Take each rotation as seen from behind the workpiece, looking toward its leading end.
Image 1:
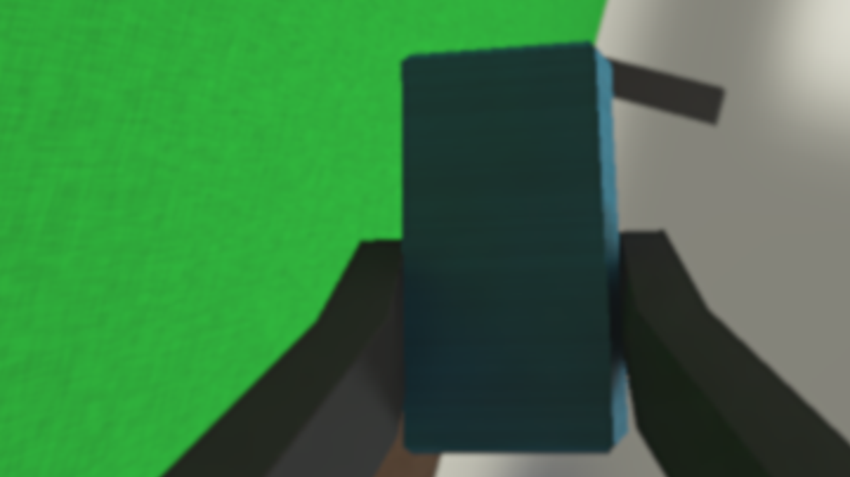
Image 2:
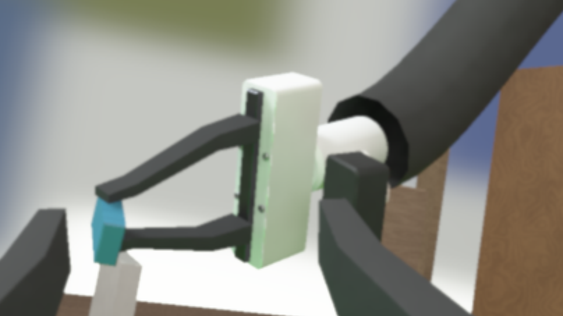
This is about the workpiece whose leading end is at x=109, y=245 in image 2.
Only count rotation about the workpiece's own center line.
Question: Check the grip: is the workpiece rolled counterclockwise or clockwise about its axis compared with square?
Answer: counterclockwise
